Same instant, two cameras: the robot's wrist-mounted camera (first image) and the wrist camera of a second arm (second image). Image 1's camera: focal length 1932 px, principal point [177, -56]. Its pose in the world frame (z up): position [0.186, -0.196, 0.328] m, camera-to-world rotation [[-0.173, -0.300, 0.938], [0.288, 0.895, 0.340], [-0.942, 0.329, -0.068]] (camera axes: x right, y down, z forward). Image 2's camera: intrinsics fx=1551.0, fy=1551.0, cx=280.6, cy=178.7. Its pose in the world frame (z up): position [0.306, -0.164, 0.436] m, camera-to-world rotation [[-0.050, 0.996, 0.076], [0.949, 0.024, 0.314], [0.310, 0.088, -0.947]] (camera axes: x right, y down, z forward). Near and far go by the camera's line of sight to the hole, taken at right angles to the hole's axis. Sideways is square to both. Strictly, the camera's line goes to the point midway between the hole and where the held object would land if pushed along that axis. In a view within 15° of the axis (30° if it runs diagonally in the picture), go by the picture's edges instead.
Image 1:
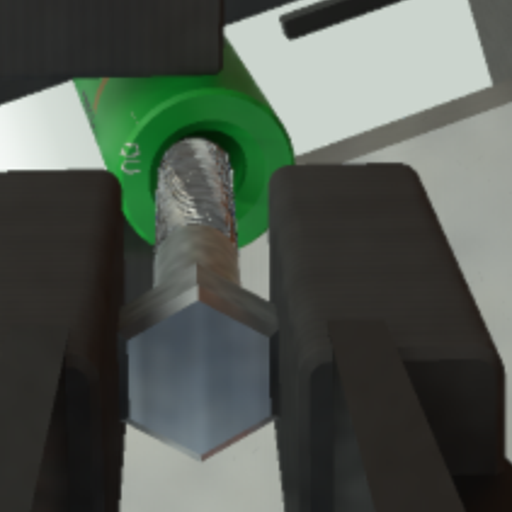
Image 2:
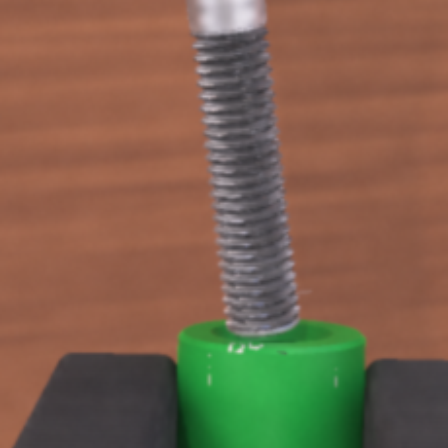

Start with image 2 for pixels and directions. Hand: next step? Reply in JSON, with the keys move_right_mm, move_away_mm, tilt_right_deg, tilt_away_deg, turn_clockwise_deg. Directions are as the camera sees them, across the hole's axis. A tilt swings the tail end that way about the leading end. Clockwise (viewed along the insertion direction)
{"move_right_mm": 0.7, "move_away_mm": 1.2, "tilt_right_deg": 7, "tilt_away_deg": 11, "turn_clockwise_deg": 0}
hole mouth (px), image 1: [207, 176]
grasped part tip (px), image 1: [194, 172]
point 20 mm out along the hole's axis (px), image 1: [262, 283]
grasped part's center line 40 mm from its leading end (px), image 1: [198, 349]
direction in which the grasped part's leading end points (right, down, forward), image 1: [0.00, -0.15, 0.99]
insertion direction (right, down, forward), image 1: [-0.18, -0.27, 0.95]
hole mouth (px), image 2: [272, 332]
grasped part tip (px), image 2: [263, 324]
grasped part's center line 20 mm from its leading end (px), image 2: [234, 75]
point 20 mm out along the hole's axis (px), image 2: [276, 78]
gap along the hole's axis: 1 mm
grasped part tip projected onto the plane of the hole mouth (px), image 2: [263, 334]
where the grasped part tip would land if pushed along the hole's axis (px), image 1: [193, 169]
